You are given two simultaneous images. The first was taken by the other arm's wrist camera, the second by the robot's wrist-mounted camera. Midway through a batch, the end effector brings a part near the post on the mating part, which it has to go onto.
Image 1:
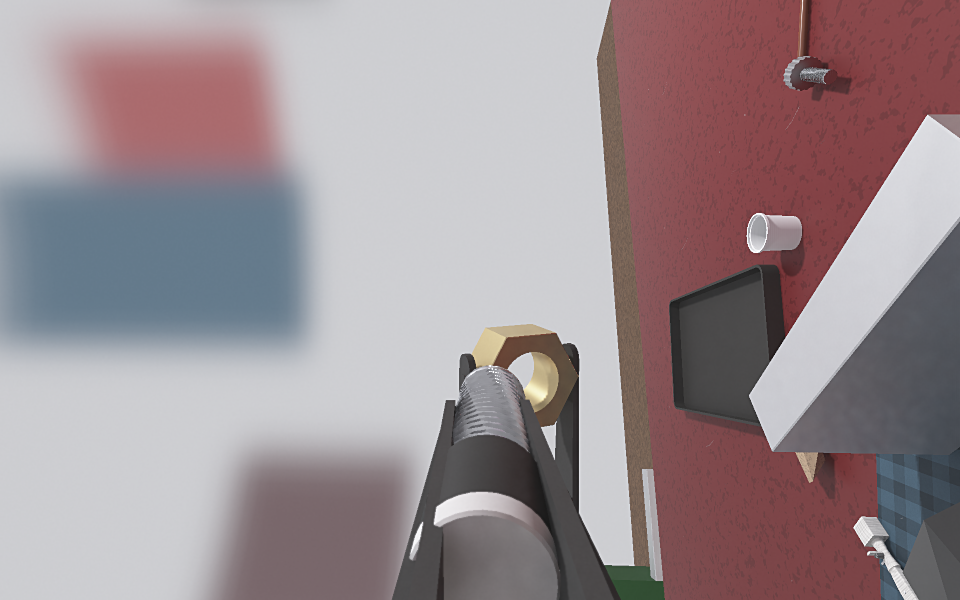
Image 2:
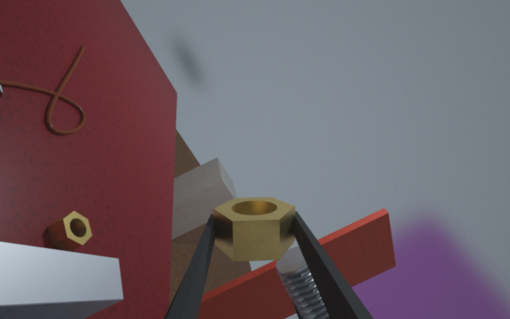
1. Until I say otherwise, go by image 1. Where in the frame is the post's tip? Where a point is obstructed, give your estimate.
(491, 396)

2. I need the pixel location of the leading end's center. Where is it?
(531, 382)

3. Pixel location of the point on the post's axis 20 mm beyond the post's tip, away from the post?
(492, 379)

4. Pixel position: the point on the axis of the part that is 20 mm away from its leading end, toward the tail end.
(509, 369)

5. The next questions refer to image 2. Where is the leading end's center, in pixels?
(255, 243)

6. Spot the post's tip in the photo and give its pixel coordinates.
(293, 258)

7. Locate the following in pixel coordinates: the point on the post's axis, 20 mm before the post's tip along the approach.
(278, 227)

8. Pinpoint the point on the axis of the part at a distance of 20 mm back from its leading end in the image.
(254, 208)

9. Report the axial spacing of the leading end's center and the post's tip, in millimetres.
18 mm

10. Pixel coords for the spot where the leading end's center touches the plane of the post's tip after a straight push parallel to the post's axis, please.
(269, 270)

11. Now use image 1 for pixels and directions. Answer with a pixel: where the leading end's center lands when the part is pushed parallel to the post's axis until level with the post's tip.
(534, 398)

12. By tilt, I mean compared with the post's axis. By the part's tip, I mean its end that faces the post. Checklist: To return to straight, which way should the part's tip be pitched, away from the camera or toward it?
The tip should be pitched 2.8° toward the camera.

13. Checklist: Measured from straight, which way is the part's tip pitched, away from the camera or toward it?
The tip is pitched 2.8° away from the camera.

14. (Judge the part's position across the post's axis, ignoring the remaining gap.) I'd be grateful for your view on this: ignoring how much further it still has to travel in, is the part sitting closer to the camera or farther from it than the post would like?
farther

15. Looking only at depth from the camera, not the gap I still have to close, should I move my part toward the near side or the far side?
Toward the near side.

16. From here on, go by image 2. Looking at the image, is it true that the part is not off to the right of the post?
Yes

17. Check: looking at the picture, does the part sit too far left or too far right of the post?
Too far left
